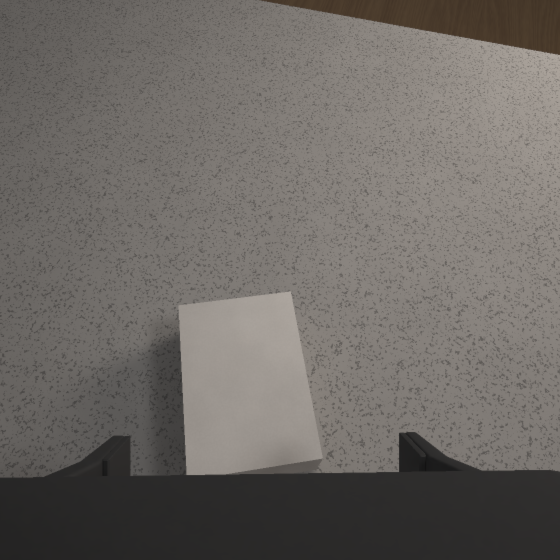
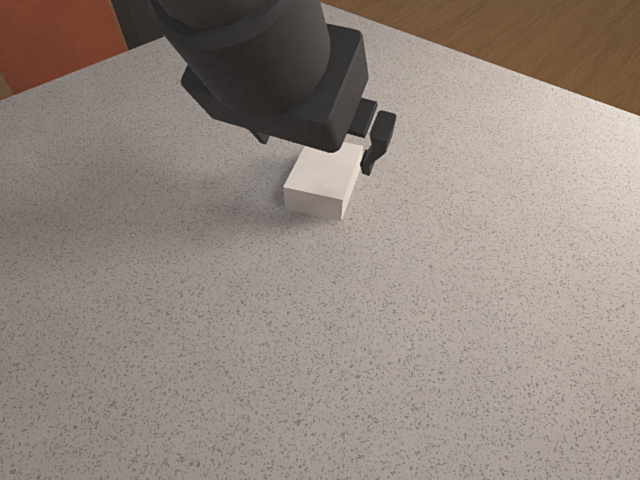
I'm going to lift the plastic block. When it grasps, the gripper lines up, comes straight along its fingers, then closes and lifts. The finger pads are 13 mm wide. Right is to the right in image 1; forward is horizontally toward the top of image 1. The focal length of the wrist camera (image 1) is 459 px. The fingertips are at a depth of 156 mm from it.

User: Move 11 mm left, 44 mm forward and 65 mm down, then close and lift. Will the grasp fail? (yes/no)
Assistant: no
